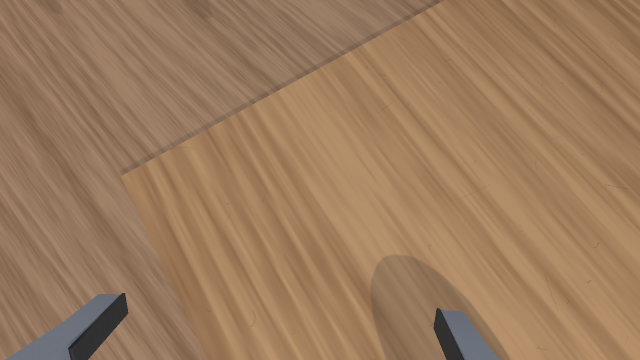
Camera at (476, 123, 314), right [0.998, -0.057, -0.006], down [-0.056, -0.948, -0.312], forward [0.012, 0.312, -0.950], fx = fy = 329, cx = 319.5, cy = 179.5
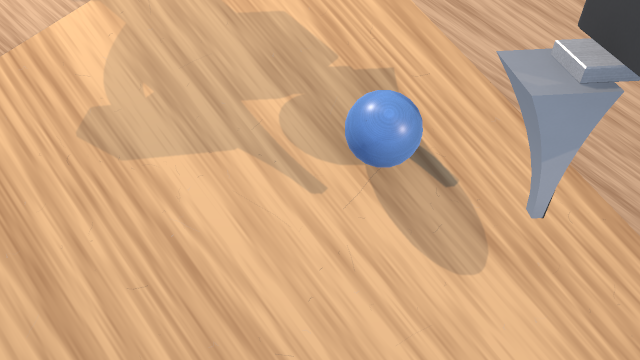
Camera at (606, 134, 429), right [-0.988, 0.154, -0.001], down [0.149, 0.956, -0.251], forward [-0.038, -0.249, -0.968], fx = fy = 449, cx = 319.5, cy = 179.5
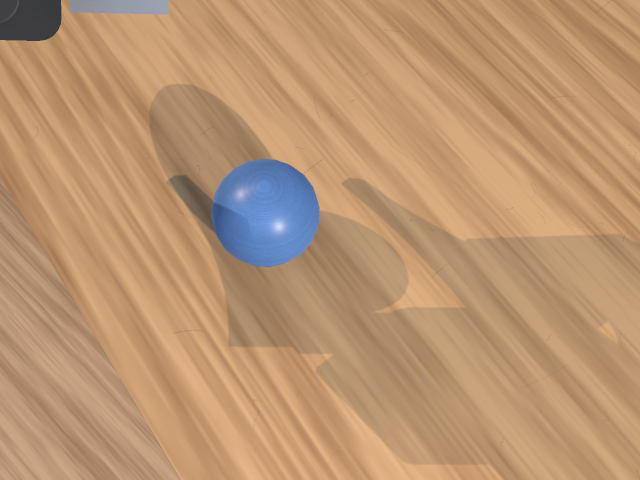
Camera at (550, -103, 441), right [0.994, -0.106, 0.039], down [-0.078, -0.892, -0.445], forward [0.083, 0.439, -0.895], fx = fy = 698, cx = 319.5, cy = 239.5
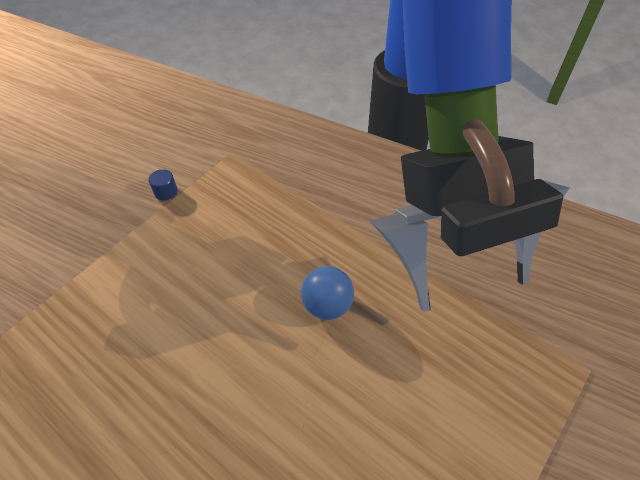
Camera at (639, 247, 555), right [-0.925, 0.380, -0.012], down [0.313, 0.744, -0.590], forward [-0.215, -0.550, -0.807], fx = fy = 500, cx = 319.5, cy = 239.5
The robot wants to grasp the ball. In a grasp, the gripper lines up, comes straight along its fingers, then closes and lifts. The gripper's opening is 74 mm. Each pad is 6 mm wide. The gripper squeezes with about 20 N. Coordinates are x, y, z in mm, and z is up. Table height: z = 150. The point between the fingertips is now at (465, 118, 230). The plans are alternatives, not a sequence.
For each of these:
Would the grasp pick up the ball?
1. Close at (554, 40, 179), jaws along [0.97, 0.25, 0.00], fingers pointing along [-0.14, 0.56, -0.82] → Yes
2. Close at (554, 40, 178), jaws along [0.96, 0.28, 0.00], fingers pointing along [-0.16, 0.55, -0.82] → Yes
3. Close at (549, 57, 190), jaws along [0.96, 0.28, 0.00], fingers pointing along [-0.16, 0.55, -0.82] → No
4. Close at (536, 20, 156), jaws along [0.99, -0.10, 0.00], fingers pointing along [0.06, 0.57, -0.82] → No
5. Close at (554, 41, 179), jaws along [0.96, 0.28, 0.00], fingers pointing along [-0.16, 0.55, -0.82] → Yes
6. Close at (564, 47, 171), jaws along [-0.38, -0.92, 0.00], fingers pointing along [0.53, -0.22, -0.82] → Yes
